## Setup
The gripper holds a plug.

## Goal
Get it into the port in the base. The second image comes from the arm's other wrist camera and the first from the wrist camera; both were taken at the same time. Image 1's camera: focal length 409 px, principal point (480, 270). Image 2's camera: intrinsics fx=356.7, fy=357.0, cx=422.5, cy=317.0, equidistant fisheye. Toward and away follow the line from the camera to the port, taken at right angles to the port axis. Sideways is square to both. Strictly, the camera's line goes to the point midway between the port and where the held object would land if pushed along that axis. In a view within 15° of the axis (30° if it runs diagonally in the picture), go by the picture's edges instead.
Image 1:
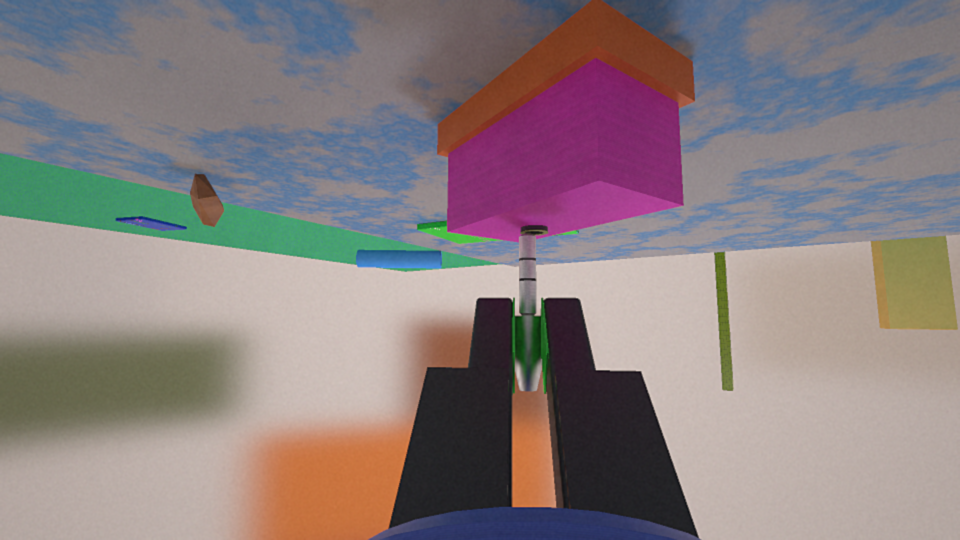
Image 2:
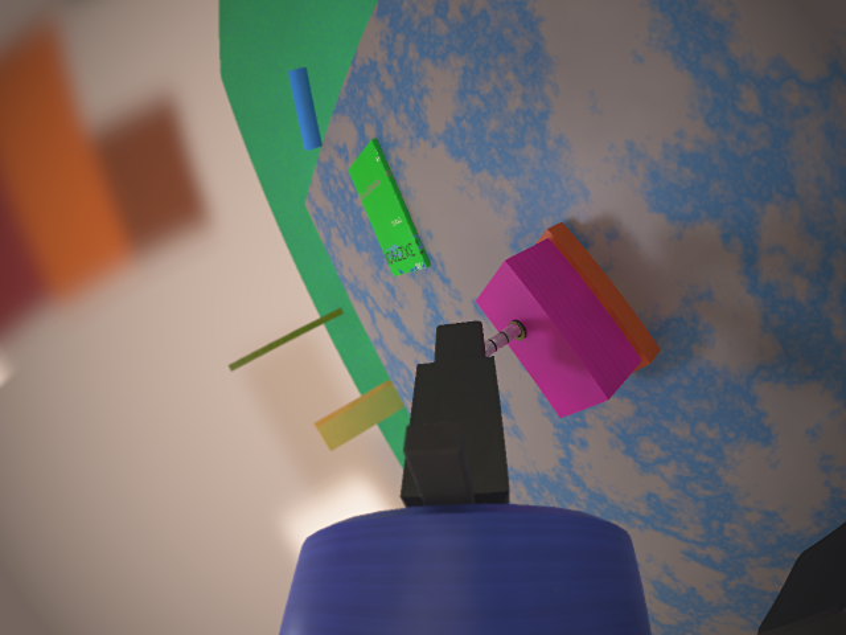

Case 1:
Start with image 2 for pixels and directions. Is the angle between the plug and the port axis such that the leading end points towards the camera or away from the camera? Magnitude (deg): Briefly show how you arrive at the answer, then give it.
If it were straight, the plug would be seen about 54° from end-on
It's seen about 54° from end-on
Its tail end leans 54 - 54 = 0°
Answer: 0°
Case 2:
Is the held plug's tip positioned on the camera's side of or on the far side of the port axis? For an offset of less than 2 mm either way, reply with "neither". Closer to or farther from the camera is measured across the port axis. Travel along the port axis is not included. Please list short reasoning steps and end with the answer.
Image 2: leading end at (516, 328), port at (516, 331)
Image 1: leading end at (527, 234), port at (534, 232)
Let g be the gap along the axis, d the offset away from image 2's camera, and s the offset downward in image 2
s ≈ -0.7 mm
In image 2 it looks -0.9 mm out along the axis: 0.81 g + 0.59 d = -0.9
In image 1 it looks -2.5 mm across the axis (right is positive): 0.68 d + 0.73 s = -2.5
Solving: g = 1.0 mm, d = -2.9 mm
Answer: camera's side
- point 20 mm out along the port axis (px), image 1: (534, 285)
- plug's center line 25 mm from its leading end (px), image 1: (527, 301)
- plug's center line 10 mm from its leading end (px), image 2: (502, 338)
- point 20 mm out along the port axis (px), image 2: (486, 351)
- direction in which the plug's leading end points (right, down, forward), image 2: [0.80, -0.44, 0.41]
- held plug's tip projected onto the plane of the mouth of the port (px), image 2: (518, 327)
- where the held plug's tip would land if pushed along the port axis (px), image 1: (527, 232)
